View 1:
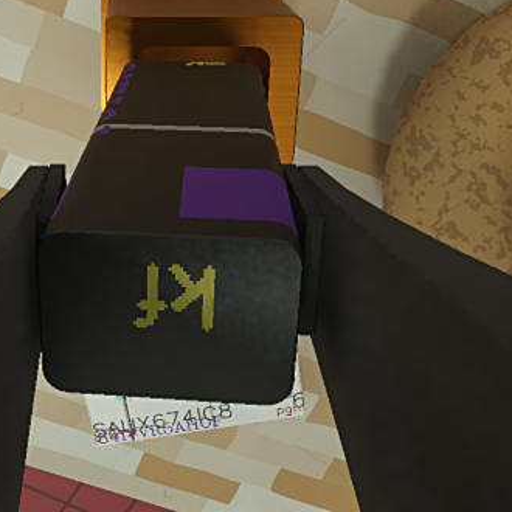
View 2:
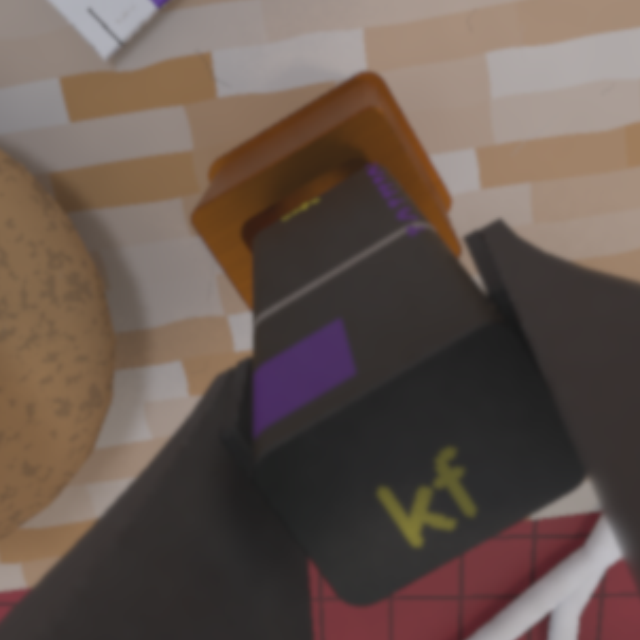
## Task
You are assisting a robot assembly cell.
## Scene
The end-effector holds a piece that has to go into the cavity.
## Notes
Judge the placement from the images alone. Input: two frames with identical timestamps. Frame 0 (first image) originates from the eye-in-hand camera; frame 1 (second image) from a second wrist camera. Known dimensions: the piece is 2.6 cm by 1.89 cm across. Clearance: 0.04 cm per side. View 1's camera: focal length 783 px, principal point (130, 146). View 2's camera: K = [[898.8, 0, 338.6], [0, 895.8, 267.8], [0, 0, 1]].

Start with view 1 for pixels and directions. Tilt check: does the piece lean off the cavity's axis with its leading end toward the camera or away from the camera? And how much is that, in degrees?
Away, 3.0°
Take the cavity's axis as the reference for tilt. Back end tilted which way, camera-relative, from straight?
Toward the camera.
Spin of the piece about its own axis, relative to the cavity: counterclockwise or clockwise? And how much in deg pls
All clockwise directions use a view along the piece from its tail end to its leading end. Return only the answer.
0.0°
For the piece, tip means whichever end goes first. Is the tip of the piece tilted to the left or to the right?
The tip is tilted to the right.
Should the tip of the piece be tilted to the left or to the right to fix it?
The tip should be tilted to the left.
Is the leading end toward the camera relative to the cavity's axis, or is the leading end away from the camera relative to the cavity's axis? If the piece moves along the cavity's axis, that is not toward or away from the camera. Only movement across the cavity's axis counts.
Toward
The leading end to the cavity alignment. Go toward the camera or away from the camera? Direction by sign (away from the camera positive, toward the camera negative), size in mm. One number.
1.1
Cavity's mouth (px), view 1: (202, 94)
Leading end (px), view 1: (190, 110)
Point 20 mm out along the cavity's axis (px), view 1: (211, 127)
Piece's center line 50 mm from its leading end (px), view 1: (178, 218)
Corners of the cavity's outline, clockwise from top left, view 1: (136, 46), (271, 46), (265, 140), (135, 140)
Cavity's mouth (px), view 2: (326, 235)
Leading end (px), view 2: (342, 245)
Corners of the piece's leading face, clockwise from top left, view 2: (245, 240), (381, 157), (437, 251), (306, 330)
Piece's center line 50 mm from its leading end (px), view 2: (384, 361)
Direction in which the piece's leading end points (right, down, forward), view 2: [-0.09, -0.29, 0.95]
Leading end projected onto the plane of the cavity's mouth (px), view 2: (343, 228)
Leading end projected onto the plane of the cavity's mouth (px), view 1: (186, 93)
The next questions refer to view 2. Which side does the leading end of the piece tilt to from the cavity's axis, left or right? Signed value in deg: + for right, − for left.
-5.7
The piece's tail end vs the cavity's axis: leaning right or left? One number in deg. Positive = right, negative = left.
5.7
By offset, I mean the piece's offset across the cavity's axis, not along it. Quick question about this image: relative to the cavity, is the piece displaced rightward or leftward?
It's displaced rightward.
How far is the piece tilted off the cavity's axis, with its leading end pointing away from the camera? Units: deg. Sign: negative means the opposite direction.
2.1
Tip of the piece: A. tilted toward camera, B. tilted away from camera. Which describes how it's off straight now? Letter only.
B
